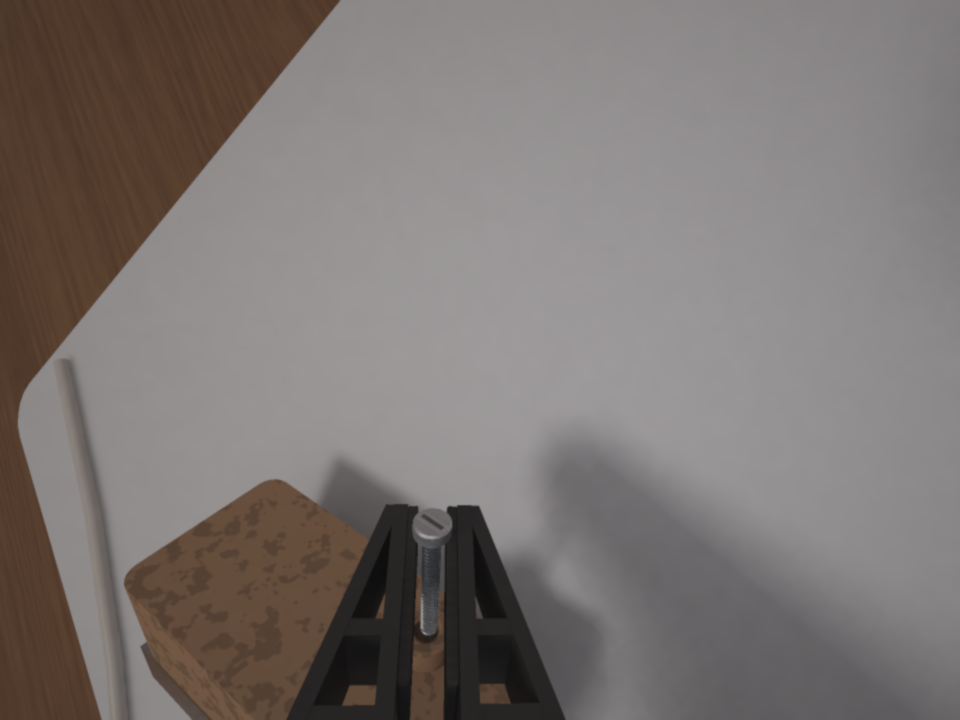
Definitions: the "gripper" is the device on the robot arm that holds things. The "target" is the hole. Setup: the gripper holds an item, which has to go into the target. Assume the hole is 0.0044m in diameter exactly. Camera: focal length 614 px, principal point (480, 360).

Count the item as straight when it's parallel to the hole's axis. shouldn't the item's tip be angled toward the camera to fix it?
yes
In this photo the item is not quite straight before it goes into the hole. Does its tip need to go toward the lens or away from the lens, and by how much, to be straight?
Toward the lens, 2°
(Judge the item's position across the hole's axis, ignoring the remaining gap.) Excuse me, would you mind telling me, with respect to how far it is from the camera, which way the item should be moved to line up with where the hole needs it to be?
Farther from the camera
